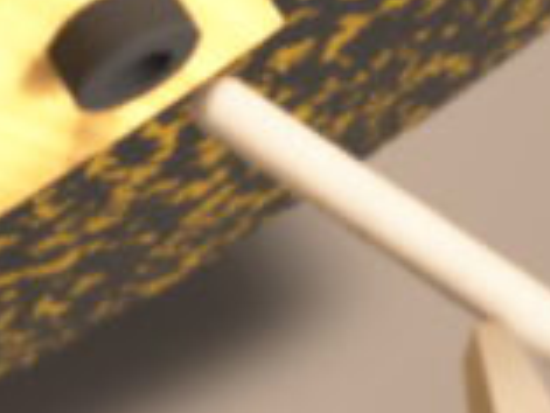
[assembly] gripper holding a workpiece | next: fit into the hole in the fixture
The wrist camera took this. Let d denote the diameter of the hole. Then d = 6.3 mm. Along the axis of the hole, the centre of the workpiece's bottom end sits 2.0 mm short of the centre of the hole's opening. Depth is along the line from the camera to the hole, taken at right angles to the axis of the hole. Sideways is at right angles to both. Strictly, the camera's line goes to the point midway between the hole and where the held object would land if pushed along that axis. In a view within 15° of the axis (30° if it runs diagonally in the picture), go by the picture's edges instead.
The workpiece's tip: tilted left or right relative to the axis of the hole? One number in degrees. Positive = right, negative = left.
-23.1

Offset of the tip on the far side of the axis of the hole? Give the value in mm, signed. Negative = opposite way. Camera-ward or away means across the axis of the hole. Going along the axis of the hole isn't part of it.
5.9

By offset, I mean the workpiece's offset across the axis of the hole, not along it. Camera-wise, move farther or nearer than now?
Nearer
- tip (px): [197, 89]
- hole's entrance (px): [141, 72]
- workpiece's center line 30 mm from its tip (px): [473, 277]
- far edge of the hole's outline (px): [148, 83]
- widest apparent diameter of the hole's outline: 73 px
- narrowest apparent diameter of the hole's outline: 25 px
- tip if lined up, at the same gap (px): [152, 91]
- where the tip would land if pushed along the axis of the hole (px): [186, 71]
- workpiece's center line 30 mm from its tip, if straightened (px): [372, 377]
